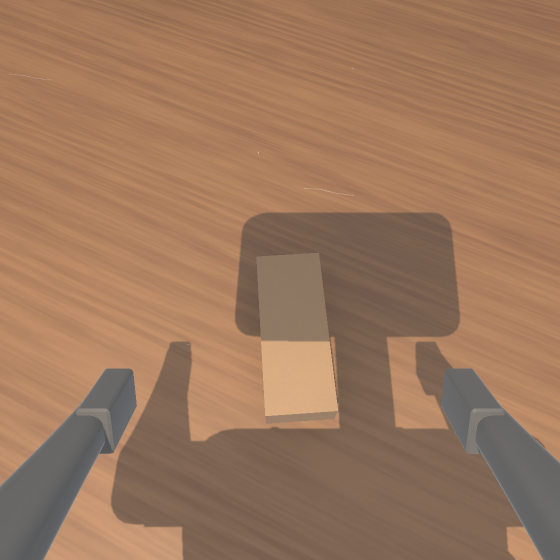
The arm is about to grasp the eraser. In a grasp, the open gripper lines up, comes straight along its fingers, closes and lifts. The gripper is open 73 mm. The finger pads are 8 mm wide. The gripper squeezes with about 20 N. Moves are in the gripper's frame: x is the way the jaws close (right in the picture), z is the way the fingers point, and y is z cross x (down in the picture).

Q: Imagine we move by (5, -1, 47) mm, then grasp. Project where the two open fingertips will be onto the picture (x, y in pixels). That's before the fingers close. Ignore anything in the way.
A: (190, 308) and (413, 308)

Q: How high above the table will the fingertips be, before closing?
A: 13 mm

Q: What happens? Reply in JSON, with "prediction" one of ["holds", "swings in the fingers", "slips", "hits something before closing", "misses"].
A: {"prediction": "holds"}

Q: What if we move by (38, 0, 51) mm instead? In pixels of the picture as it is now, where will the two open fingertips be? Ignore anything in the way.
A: (289, 308) and (506, 308)

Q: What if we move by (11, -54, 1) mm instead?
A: (165, 155) and (521, 155)
